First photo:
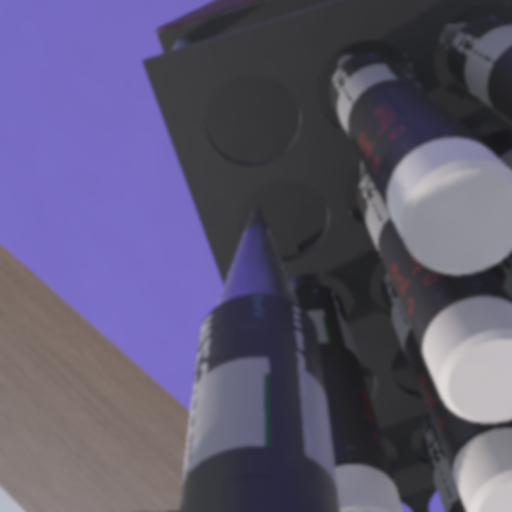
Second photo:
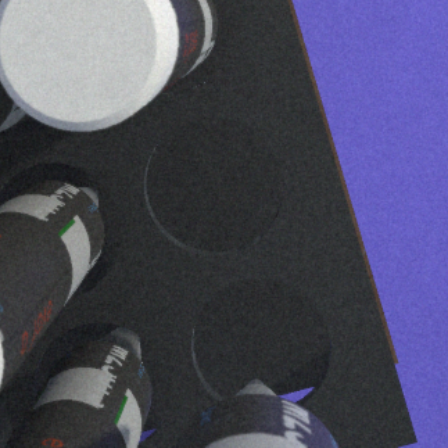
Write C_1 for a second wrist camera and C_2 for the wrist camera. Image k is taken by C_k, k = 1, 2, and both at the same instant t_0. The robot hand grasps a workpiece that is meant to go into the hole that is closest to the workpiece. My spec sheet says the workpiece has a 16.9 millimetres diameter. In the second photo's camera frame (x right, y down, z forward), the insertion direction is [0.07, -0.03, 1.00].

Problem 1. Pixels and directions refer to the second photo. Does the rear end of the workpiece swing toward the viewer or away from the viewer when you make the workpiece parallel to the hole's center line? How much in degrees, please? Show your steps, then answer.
If it were straight, the workpiece would be seen about 21° from end-on
It's seen about 15° from end-on
Its rear end leans 21 - 15 = 6° toward the viewer, so its leading end points away from the viewer
=> away, 6 degrees
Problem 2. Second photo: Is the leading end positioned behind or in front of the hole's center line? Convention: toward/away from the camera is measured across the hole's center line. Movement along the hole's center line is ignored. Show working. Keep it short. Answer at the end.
The second photo: leading end at [255, 385], hole at [260, 348]
The first photo: leading end at [257, 210], hole at [252, 122]
Let g be the gap along the axis, d the offset away from the second photo's camera, and s the offset to the right in the second photo
s ≈ -0.3 mm
In the second photo it looks 4.6 mm out along the axis: 0.33 g + 0.94 d = 4.6
In the first photo it looks 16.6 mm out along the axis: 0.31 g - 0.94 d - 0.17 s = 16.6
Solving: g = 33.0 mm, d = -6.7 mm
=> in front
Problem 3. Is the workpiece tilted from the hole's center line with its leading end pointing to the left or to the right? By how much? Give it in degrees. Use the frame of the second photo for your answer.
left, 1 degree
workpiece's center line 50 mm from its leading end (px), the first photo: [258, 435]
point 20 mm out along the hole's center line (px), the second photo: [257, 397]
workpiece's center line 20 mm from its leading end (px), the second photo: [256, 436]
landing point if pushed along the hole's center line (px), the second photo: [262, 306]
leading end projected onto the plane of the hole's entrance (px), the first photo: [251, 149]
